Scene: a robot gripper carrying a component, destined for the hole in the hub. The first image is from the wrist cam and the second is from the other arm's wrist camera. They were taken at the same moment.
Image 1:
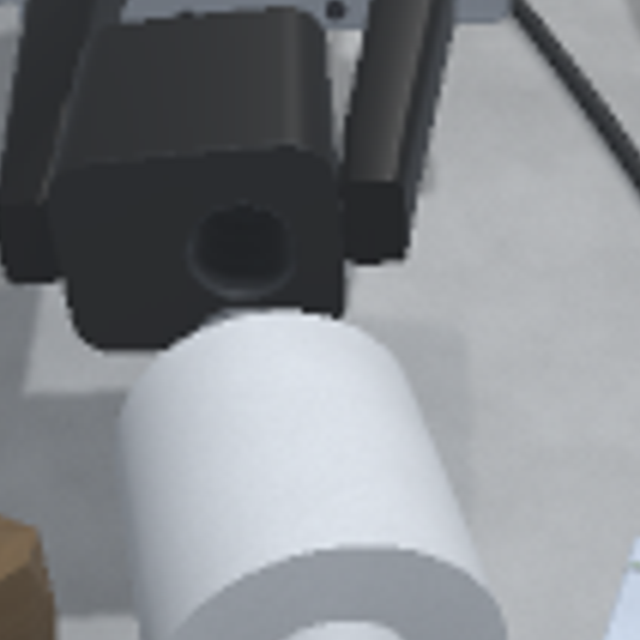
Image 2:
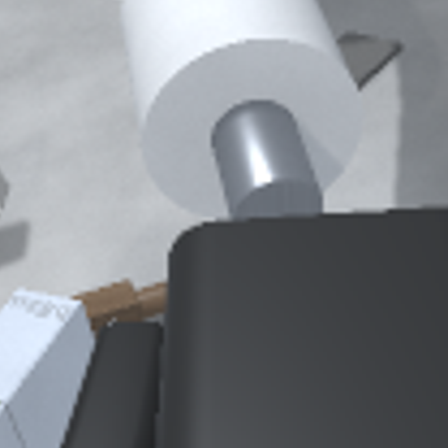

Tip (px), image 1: [241, 350]
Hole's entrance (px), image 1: [242, 252]
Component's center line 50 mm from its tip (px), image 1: [311, 605]
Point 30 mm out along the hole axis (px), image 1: [238, 376]
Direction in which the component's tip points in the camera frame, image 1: [-0.17, -0.71, 0.68]
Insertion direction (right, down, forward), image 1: [0.00, -0.74, 0.67]
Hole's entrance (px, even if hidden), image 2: [282, 310]
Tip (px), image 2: [278, 214]
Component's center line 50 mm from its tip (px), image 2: [225, 42]
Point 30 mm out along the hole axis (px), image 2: [276, 172]
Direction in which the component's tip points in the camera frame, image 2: [0.18, 0.63, -0.76]
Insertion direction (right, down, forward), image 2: [0.00, 0.64, -0.77]
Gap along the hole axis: 22 mm
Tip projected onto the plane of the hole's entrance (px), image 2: [283, 319]
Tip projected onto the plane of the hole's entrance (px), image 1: [244, 262]

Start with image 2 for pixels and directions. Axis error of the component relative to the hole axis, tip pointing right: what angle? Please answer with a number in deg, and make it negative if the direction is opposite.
10

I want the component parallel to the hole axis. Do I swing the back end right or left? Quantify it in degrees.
Right, 10°

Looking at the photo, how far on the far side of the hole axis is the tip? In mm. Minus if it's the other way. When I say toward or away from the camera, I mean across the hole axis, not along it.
2

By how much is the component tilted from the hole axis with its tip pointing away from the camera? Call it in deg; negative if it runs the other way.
1
